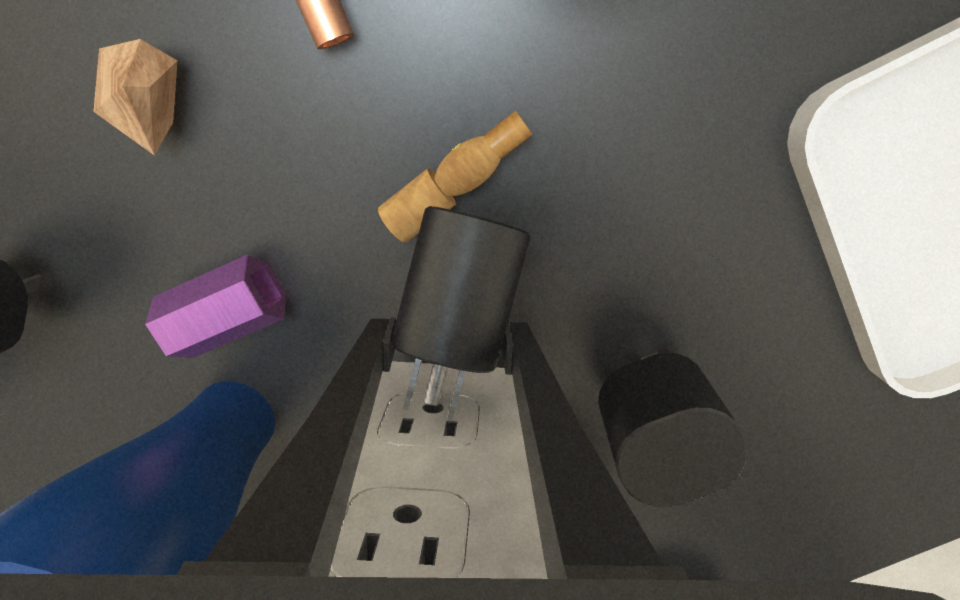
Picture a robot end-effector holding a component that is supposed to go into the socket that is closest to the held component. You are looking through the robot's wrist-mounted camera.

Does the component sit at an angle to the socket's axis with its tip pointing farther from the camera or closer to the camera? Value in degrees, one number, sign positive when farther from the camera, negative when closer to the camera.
-15
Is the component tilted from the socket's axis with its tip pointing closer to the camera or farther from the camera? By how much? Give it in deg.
15° closer
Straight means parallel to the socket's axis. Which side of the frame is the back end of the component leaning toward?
Right
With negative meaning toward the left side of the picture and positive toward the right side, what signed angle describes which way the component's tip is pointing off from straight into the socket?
-13°
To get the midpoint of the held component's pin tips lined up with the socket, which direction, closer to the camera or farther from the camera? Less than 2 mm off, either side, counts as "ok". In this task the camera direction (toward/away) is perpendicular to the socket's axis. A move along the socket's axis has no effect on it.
ok
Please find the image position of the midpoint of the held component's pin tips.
[429, 408]
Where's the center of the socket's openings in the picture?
[430, 417]
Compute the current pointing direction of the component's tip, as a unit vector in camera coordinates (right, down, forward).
[-0.25, 0.97, 0.06]
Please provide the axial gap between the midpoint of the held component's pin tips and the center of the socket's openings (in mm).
2.7
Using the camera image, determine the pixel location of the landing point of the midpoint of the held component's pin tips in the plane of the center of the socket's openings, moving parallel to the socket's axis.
[429, 416]
